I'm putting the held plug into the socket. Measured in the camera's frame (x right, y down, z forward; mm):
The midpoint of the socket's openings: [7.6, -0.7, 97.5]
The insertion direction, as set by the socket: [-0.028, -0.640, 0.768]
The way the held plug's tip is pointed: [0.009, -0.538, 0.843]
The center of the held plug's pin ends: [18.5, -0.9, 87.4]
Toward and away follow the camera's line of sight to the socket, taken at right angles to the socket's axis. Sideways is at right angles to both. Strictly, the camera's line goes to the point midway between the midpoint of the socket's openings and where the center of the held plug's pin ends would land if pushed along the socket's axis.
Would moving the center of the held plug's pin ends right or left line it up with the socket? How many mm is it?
left, 12 mm

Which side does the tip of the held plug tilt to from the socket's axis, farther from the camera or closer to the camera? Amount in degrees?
farther, 8°

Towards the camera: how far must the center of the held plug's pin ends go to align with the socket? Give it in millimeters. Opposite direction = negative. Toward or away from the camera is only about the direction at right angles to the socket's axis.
-4

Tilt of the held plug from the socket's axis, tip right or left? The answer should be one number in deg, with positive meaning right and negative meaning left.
0
